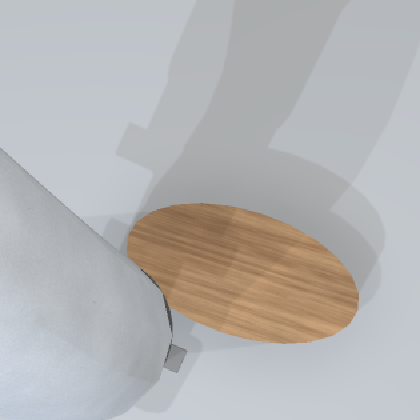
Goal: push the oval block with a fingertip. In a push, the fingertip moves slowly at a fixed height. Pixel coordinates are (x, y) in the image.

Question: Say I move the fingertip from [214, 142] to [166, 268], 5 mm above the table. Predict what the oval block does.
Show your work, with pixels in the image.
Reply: In the image, it goes mostly down.
The center of mass is at [241, 273].
The push's line passes left of the center of mass.
Pushing down, left of the center of mass, turns it counterclockwise.
Answer: It slides, and turns counterclockwise by about 35° (seen from above).
